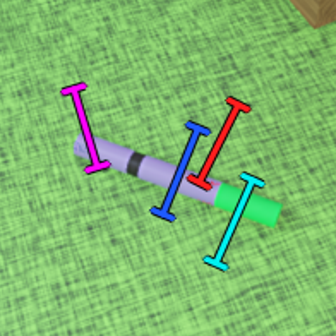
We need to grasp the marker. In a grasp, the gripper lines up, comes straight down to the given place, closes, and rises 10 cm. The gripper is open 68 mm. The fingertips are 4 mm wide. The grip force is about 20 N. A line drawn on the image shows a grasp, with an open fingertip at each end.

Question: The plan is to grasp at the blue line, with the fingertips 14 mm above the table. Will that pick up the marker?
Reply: No
